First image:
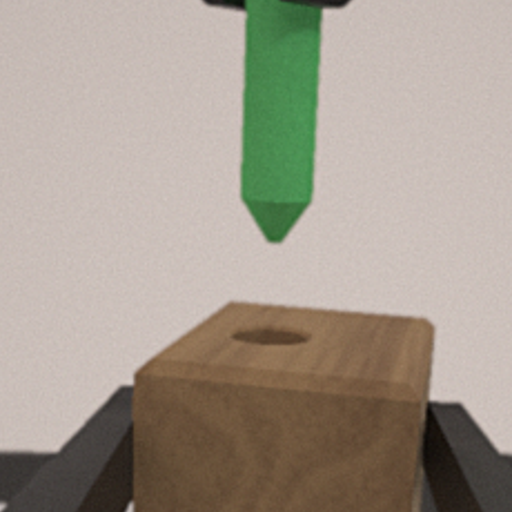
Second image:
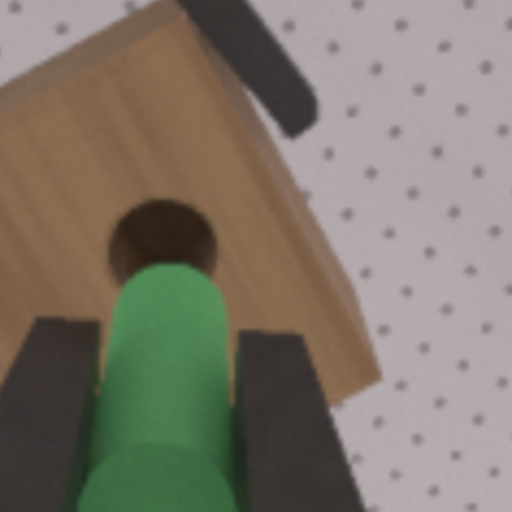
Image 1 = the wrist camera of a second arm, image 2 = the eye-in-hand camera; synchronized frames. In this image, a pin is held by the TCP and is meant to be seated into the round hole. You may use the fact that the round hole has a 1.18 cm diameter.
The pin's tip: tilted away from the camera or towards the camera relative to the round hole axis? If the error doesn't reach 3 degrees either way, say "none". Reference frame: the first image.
none
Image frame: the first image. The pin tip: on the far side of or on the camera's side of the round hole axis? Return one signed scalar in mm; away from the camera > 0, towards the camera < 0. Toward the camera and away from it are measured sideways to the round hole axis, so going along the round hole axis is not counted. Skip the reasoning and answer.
2
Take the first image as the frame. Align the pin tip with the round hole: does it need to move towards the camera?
Yes
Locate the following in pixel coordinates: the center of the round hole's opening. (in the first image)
(270,334)
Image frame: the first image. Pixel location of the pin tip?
(274,242)
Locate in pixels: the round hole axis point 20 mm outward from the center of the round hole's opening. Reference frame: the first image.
(276,202)
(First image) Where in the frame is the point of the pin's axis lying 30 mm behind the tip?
(283,31)
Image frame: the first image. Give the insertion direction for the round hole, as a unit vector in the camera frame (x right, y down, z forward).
[-0.05, 0.97, 0.25]
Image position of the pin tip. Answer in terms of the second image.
(171,301)
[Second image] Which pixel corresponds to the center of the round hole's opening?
(163,254)
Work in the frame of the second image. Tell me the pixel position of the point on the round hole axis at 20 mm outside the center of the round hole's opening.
(158,304)
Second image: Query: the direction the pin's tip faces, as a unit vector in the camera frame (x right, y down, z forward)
[-0.01, -0.25, 0.97]
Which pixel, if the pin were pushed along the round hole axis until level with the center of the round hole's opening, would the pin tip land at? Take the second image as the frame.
(173,266)
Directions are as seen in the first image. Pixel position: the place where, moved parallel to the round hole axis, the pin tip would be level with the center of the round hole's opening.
(270,332)
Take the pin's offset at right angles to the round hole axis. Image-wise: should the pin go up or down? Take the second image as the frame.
Up
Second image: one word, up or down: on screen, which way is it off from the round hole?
down
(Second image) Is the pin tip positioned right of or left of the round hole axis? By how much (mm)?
Right, 1 mm
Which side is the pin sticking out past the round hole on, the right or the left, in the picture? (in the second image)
right
